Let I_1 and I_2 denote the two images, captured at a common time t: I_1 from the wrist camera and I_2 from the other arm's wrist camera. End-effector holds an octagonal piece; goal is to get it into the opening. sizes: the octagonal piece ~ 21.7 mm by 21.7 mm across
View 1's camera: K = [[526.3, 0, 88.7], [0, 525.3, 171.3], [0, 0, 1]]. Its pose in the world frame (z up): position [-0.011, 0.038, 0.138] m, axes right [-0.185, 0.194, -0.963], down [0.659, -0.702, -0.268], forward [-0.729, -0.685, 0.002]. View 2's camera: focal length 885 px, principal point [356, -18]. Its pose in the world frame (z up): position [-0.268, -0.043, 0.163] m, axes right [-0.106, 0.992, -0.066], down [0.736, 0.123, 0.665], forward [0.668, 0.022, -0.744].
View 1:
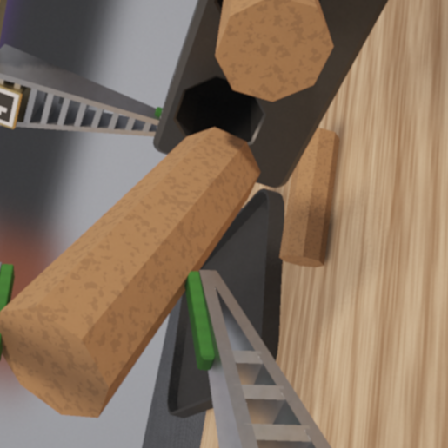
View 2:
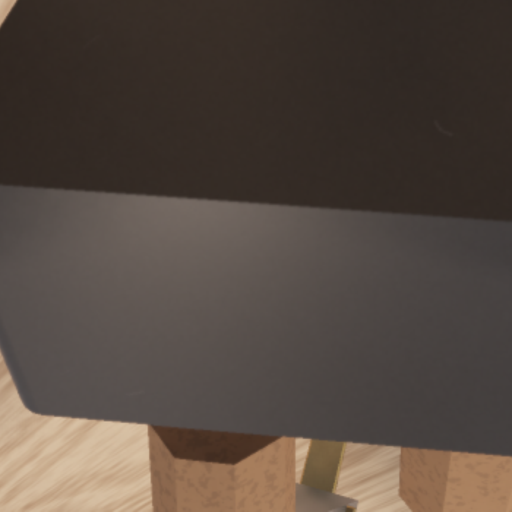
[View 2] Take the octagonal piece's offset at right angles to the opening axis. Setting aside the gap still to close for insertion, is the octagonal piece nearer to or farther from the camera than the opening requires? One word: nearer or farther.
farther
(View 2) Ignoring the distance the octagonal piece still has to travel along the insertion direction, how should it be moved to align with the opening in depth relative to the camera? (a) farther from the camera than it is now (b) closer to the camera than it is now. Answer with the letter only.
b
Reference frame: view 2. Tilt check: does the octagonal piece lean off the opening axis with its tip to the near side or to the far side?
far side
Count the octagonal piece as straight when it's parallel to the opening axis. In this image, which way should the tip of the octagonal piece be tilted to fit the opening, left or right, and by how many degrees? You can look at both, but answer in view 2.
Left, 6 degrees
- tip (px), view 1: [217, 167]
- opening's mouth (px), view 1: [218, 117]
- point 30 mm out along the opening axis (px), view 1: [212, 169]
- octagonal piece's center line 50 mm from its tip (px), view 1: [129, 269]
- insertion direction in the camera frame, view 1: [0.25, -0.55, 0.79]
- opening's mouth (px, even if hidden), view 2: [205, 310]
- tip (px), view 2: [223, 405]
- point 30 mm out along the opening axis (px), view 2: [223, 420]
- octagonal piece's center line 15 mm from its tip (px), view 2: [225, 478]
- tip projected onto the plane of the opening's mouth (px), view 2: [206, 302]
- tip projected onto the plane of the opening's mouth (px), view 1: [222, 118]
